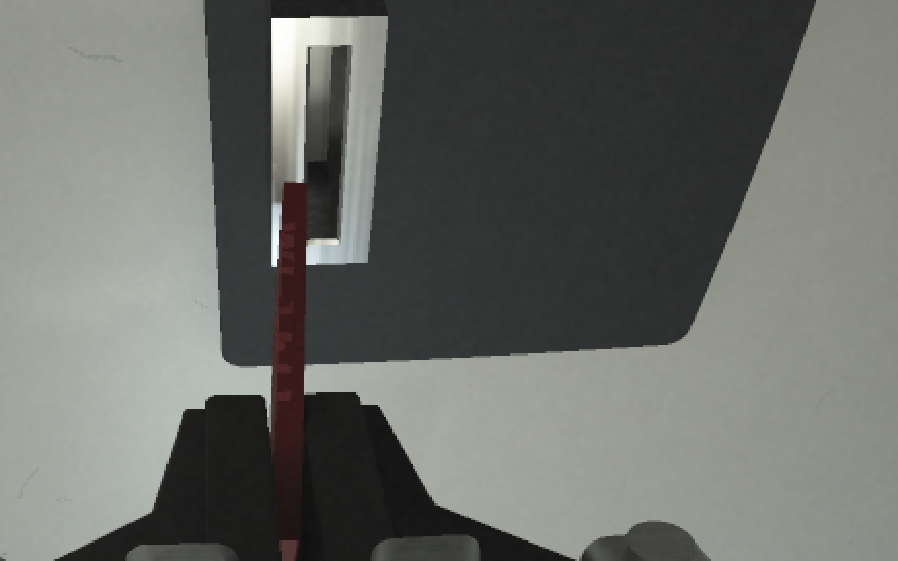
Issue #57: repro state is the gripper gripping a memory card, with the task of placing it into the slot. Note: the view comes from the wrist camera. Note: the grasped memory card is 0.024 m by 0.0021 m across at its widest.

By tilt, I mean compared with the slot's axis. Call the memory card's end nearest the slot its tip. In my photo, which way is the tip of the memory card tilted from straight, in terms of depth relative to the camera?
Toward the camera
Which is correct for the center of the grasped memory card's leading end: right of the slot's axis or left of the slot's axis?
Left
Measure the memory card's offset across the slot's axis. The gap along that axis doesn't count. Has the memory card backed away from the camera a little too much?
Yes
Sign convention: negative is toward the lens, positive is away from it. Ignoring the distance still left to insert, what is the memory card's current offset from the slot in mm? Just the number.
5
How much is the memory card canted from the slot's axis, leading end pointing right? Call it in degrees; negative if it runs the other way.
5.4
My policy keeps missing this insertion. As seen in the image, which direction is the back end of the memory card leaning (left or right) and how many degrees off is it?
Left, 5.4 degrees
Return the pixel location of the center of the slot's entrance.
(325, 153)
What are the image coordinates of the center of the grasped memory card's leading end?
(289, 254)
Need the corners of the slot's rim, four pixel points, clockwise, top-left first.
(311, 49), (348, 48), (336, 241), (305, 242)
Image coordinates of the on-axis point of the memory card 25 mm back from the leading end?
(281, 503)
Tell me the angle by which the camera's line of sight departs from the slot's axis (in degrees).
41.9°
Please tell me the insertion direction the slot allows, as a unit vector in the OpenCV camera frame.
[-0.02, -0.70, 0.71]
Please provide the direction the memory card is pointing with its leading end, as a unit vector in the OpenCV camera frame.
[0.05, -0.83, 0.56]
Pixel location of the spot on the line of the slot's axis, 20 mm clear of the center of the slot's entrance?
(344, 308)
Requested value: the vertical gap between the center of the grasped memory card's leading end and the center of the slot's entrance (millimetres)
9 mm
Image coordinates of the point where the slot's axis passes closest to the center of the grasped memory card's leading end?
(333, 216)
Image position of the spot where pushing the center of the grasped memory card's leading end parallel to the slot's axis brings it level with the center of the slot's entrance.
(283, 191)
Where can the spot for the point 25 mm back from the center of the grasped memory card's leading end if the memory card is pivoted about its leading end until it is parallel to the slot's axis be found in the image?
(306, 478)
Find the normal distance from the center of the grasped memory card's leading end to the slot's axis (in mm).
6 mm
